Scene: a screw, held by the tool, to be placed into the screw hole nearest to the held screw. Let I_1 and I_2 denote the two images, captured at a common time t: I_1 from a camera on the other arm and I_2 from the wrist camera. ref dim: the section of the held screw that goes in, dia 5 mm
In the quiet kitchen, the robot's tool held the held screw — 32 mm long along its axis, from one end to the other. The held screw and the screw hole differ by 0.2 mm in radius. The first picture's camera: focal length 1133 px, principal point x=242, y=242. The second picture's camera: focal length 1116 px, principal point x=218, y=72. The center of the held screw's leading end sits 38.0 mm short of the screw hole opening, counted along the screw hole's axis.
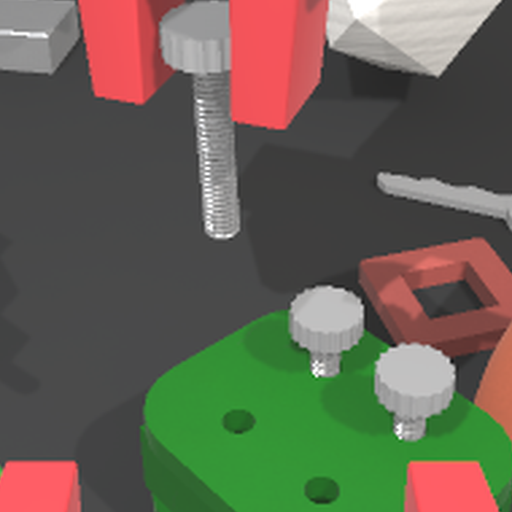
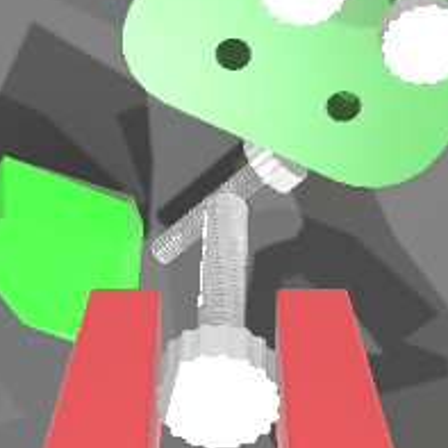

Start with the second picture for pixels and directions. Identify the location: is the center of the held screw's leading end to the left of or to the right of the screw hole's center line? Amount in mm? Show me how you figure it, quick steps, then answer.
Tip at x=226, y=208, screw hole at x=233, y=54
Gap along the axis ≈ 38.0 mm
Pushed straight in, it lands at x=224, y=59
Its miss has a component of 8.5 px left
Scale that way ≈ 6.72 px/mm
Offset = 8.5 / 6.72 = 1.3 mm
Answer: 1.3 mm left
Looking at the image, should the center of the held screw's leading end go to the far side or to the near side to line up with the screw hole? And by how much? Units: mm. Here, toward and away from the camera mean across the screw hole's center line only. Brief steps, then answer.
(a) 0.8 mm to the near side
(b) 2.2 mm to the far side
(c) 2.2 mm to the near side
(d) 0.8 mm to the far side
The second picture: tip at x=226, y=208, screw hole at x=233, y=54
The first picture: tip at x=222, y=229, screw hole at x=238, y=421
Let g be the gap along the axis, d the offset away from the second picture's camera, and s the offset to the right in the second picture
s ≈ -1.3 mm
In the second picture it looks 18.3 mm out along the axis: 0.46 g + 0.89 d + 0.01 s = 18.3
In the first picture it looks 26.5 mm out along the axis: 0.7 g - 0.66 d - 0.26 s = 26.5
Solving: g = 38.2 mm, d = 0.8 mm
Answer: a
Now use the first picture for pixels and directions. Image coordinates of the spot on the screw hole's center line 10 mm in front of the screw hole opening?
x=237, y=375
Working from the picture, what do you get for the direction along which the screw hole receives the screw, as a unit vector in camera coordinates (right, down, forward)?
[0.02, 0.80, 0.59]
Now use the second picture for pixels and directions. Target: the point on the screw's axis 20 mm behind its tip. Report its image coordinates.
x=221, y=321
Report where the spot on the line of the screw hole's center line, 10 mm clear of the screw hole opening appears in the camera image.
x=234, y=87
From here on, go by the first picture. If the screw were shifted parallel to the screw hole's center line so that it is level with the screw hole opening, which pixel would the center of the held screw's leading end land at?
x=229, y=422
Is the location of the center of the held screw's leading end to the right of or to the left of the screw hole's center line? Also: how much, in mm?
1.5 mm left
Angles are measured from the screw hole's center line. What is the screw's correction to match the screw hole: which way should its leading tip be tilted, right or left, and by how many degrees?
Left, 2 degrees
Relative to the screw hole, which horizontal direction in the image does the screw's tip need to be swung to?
Left
